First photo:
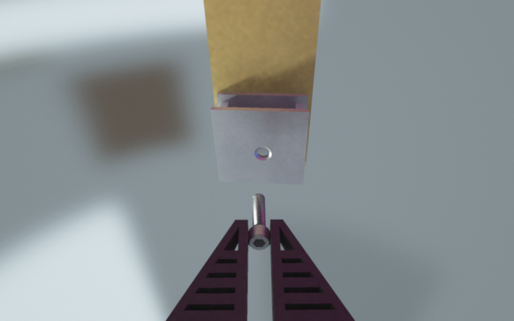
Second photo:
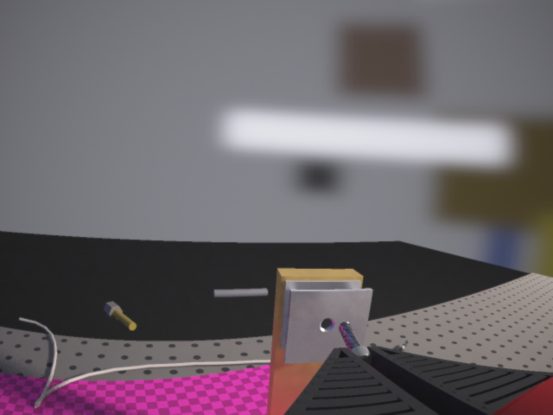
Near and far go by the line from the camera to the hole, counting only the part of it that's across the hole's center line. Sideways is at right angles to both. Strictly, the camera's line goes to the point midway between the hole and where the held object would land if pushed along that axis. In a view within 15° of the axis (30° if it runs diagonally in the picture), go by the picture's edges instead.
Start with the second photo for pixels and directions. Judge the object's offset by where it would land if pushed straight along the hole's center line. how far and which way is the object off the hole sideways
5.5 mm right
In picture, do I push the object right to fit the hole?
No
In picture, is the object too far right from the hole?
Yes
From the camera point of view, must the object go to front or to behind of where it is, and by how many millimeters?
To behind, 6.3 mm
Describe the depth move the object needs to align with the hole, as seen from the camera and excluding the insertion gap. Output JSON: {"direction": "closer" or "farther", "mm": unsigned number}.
{"direction": "farther", "mm": 6.3}
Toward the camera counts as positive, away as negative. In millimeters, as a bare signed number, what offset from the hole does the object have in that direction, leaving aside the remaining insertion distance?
6.3
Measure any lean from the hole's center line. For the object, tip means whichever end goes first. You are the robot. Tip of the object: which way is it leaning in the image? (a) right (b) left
a
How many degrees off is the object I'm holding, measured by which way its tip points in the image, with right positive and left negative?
7°
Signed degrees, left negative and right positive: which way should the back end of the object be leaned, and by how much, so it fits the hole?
+7°
